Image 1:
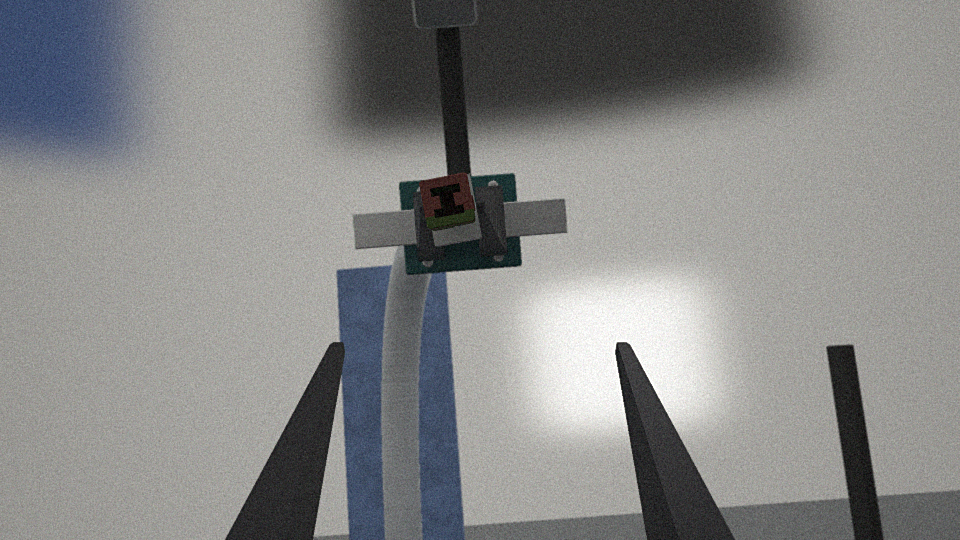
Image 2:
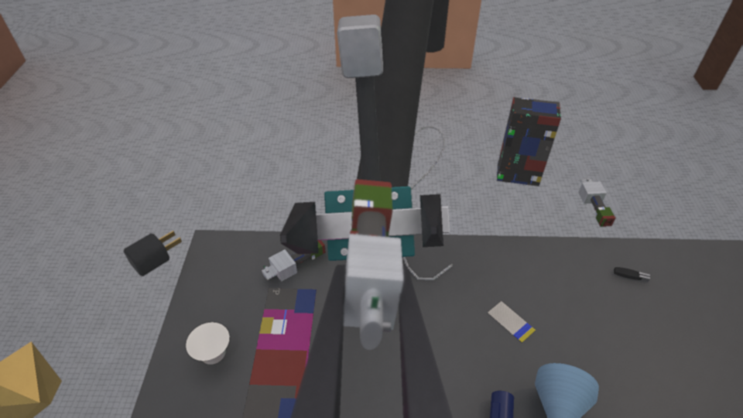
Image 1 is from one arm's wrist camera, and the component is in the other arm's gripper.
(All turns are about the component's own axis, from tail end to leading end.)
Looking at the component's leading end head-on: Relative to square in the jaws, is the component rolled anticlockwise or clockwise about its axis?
anticlockwise
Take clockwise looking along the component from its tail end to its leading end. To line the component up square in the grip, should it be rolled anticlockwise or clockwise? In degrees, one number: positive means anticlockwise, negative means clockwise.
6
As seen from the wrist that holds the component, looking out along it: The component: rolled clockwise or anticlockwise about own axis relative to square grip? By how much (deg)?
clockwise, 6°
